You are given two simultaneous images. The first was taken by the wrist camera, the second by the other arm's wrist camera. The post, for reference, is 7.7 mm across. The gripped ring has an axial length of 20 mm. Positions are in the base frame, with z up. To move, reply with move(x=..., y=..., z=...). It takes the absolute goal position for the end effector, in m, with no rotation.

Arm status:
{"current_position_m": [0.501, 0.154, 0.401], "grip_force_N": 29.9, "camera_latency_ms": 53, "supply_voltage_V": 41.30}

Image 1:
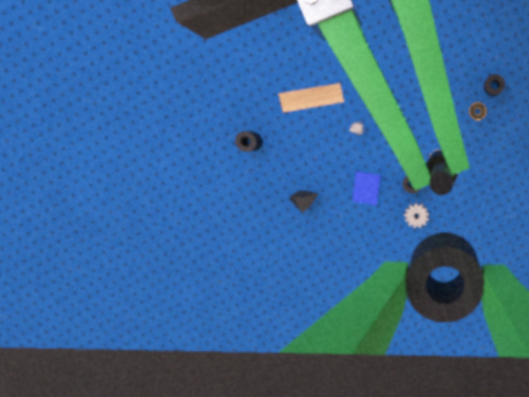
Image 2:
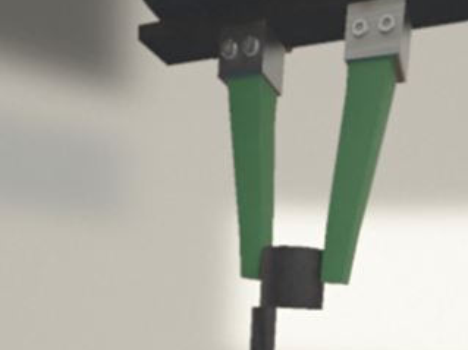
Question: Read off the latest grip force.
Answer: 29.9 N
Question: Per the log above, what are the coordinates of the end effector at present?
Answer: [0.501, 0.154, 0.401]
